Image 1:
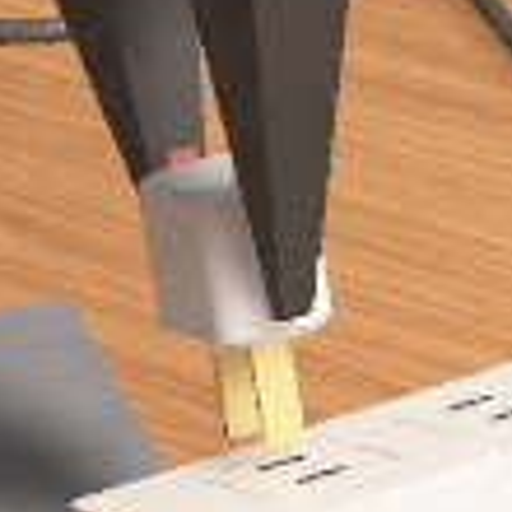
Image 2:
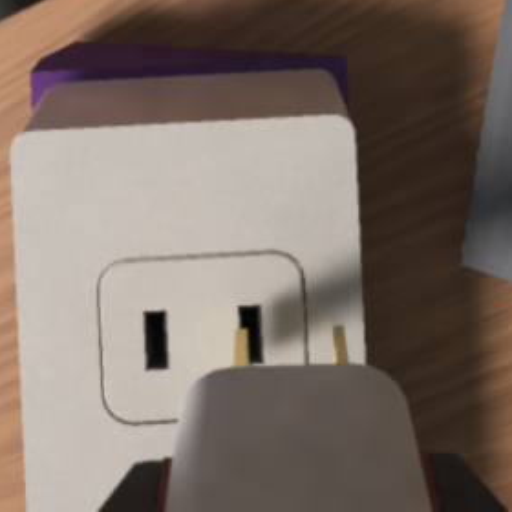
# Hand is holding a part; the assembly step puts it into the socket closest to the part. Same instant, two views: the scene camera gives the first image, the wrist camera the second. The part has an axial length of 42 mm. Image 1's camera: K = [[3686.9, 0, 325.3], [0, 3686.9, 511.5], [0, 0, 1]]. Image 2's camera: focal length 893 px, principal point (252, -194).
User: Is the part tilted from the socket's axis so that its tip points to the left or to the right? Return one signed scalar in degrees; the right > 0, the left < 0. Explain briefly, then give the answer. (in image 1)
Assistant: Tip at (265, 441)
30 mm back along its center line: (233, 247)
If it were straight, that would be at (226, 247)
The difference has a component of 6.0 px to the right
At about 6.79 px/mm, that's 6.0 / 6.79 = 0.9 mm
Its back end leans asin(0.9 / 30) = 2° that way, so its tip points to the left
So: -2
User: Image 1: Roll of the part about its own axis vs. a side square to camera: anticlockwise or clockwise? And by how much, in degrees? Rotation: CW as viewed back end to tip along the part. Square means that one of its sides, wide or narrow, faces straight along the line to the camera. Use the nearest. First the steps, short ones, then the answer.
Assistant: Across its tip, its midline runs from (246, 446) to (283, 435)
Square to the camera, that would run from (244, 444) to (286, 437)
So it's rolled about 26° anticlockwise
So: anticlockwise, 26°
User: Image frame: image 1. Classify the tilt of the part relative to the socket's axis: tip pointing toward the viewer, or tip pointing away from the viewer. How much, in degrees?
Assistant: away, 2°
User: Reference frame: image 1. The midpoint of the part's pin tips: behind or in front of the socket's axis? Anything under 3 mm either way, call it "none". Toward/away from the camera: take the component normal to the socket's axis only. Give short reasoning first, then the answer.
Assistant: Image 1: tip at (265, 441), socket at (300, 469)
Image 2: tip at (290, 349), socket at (203, 337)
Let g be the gap along the axis, d the offset away from image 1's camera, and s the offset to the right in image 1
s ≈ -4.3 mm
In image 1 it looks 5.1 mm out along the axis: 0.97 g + 0.24 d = 5.1
In image 2 it looks 11.5 mm across the axis (right is positive): 0.94 d - 0.34 s = 11.5
Solving: g = 2.6 mm, d = 10.7 mm
So: behind
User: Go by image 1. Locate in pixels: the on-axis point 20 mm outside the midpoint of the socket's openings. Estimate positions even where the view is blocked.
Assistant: (274, 338)
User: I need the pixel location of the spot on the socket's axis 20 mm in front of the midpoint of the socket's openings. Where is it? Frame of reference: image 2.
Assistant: (198, 444)
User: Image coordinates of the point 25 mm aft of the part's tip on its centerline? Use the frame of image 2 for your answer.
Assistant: (296, 500)
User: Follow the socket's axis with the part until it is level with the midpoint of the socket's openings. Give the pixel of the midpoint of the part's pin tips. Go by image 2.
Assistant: (289, 337)
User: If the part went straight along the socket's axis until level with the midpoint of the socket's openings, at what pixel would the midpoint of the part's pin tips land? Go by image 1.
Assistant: (268, 457)
